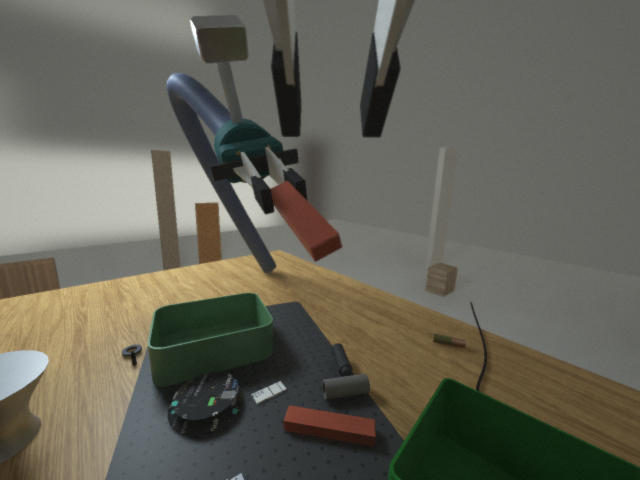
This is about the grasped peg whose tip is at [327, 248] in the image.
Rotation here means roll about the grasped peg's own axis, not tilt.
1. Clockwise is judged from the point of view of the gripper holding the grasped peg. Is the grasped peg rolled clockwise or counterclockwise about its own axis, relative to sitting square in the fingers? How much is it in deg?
clockwise, 12°
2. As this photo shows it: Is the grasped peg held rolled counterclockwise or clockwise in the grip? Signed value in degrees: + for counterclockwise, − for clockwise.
12
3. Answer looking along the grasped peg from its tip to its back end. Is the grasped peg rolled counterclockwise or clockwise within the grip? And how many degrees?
counterclockwise, 12°
